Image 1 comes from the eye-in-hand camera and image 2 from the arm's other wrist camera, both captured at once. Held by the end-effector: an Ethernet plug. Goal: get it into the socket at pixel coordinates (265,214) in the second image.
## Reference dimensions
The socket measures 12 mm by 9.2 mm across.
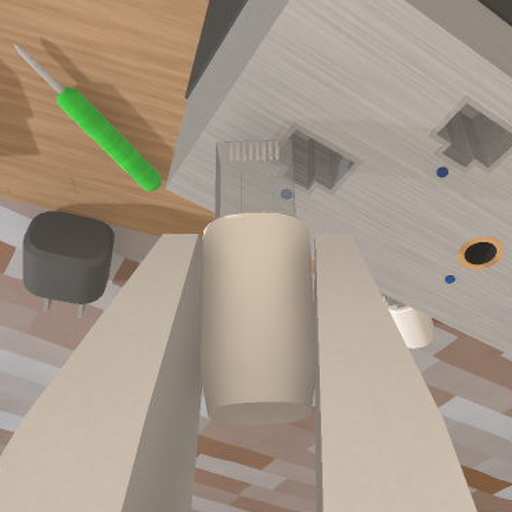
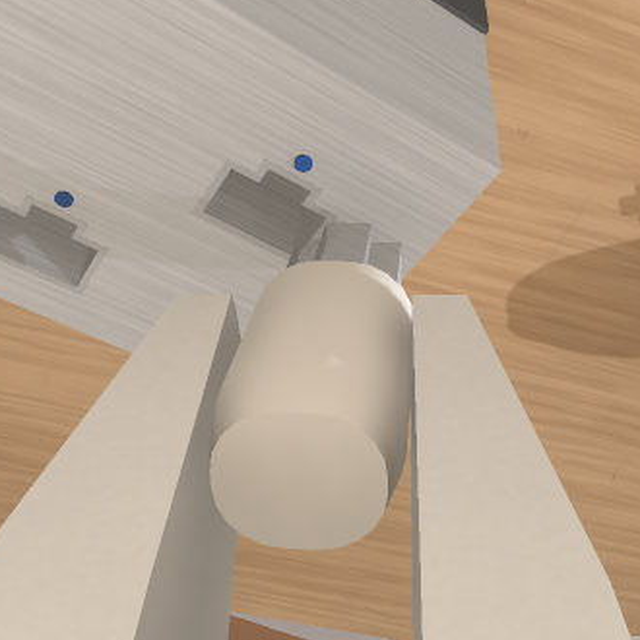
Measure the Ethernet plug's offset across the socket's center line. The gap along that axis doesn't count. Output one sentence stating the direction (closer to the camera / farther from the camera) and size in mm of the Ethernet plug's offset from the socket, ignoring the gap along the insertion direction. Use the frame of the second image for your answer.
The Ethernet plug is 3.1 mm farther from the camera.
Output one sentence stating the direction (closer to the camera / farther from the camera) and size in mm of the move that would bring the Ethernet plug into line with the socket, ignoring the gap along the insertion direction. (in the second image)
Move it 3.1 mm closer to the camera.
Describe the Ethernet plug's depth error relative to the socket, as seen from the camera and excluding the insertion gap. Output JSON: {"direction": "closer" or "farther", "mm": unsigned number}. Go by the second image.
{"direction": "farther", "mm": 3.1}
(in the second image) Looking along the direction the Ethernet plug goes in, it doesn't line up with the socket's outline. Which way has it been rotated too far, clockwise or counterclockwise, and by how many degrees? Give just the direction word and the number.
counterclockwise 34
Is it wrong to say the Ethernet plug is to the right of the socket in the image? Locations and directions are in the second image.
No
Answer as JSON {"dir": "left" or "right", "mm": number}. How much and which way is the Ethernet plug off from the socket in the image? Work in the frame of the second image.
{"dir": "right", "mm": 10.0}
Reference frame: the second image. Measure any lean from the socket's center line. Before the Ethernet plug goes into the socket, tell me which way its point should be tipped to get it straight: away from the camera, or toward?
Toward
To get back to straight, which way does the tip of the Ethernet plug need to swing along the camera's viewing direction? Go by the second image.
Toward the camera
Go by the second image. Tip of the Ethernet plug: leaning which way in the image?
Right
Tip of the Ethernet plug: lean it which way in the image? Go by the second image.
Left
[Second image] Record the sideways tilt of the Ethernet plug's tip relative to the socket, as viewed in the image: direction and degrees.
Right, 5°
